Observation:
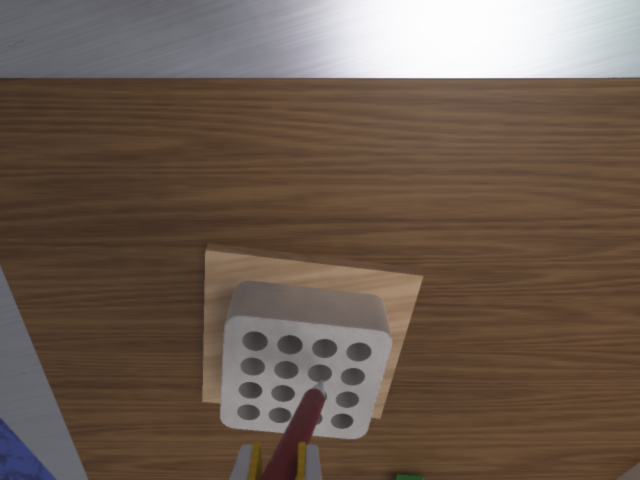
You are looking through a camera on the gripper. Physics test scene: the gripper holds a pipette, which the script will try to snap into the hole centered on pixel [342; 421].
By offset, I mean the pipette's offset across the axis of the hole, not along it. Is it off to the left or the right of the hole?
left

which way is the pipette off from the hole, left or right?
left

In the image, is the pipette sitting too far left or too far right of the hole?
Left

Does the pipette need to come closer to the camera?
No.

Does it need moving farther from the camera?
Yes.

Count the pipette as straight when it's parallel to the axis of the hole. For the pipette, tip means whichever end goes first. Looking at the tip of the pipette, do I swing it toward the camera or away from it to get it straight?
Toward

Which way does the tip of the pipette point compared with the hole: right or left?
Right

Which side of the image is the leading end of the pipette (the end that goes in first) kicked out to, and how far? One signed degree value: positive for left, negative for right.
-8°

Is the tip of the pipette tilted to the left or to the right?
The tip is tilted to the right.
